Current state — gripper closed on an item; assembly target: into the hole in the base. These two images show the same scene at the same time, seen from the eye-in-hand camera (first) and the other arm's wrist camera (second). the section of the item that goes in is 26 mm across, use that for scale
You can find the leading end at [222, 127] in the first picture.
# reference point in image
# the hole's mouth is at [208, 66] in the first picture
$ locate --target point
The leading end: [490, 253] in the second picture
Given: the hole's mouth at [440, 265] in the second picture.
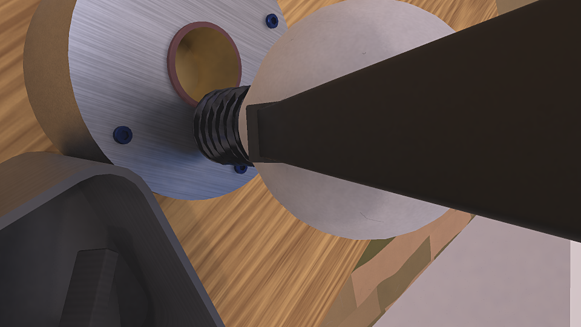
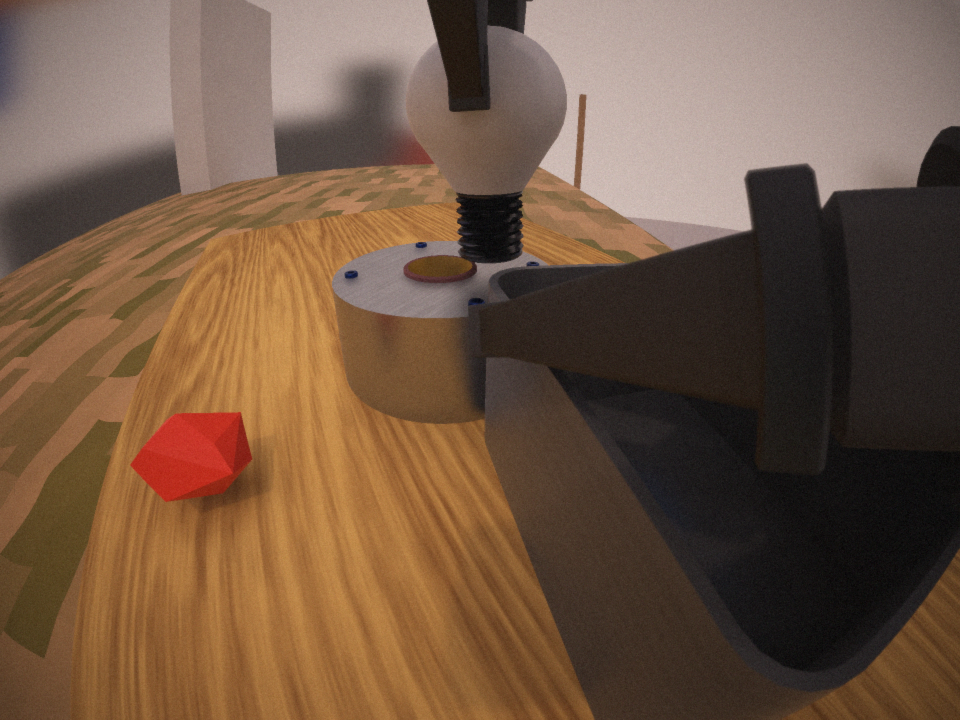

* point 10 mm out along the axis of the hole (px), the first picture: [226, 64]
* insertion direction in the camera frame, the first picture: [-0.71, -0.08, 0.70]
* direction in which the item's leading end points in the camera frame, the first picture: [-0.69, -0.04, 0.72]
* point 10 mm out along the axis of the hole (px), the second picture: [439, 242]
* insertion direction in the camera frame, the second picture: [-0.02, 0.85, 0.52]
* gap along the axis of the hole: 6.8 mm
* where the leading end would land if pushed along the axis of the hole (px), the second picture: [490, 269]
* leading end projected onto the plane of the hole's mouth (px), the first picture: [210, 126]
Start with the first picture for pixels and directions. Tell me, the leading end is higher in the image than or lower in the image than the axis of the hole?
lower
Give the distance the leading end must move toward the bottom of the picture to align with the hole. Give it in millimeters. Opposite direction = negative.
-20.9
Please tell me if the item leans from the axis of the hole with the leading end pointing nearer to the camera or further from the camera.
further
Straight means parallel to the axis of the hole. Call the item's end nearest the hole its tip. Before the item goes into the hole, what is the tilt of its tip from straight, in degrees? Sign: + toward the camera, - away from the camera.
-2°
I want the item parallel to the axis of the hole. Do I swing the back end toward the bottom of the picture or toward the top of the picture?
down
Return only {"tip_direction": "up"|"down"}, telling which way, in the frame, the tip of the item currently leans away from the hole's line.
{"tip_direction": "down"}
